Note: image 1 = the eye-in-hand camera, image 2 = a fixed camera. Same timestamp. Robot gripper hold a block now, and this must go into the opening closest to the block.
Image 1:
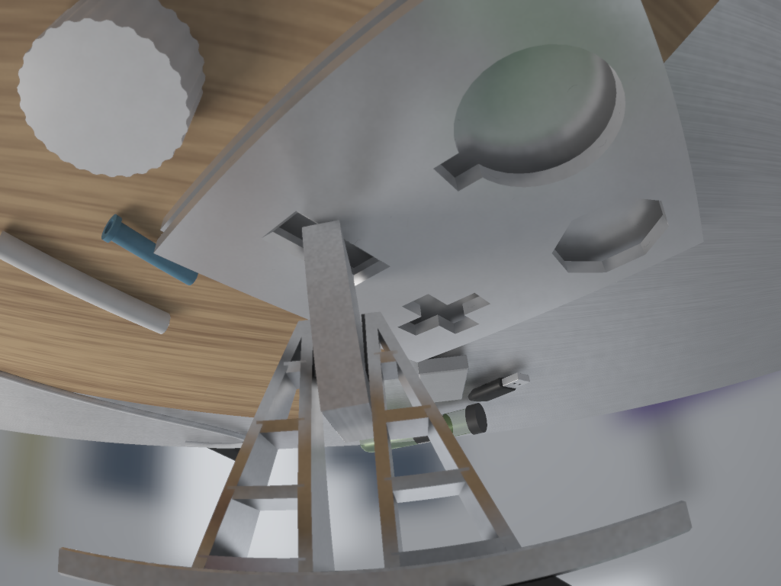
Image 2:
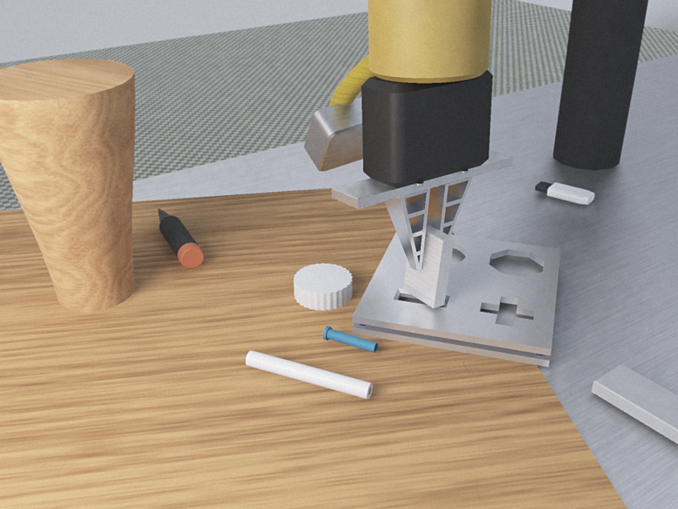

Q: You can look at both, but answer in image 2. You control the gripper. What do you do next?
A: Tilt the block's tail end 4° to the left and 5° toward the viewer, pivoting on its tip. Turn it 37° anticlockwise, as seen from its tail end. Move the block 1.1 mm to the left and 0.6 mm away from the viewer. Then slide it straight in.
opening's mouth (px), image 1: [328, 252]
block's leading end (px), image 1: [330, 258]
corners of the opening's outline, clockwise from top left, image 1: [272, 238], [297, 218], [380, 266], [354, 281]
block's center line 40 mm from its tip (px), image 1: [352, 407]
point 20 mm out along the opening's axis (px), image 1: [328, 322]
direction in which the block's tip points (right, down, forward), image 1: [-0.18, -0.83, 0.53]
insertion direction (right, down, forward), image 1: [-0.07, -0.85, 0.52]
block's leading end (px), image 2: [423, 297]
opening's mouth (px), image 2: [421, 297]
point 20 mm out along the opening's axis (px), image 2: [423, 269]
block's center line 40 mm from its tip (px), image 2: [431, 237]
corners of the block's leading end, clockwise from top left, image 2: [403, 289], [413, 286], [444, 305], [433, 308]
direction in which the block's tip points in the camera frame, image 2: [-0.07, 0.91, 0.41]
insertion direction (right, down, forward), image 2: [0.01, 0.88, 0.48]
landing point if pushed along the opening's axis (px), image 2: [423, 298]
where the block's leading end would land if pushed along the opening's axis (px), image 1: [330, 255]
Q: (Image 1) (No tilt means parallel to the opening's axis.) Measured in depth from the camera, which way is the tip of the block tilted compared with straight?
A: Away from the camera
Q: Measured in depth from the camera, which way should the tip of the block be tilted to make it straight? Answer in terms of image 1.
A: Toward the camera
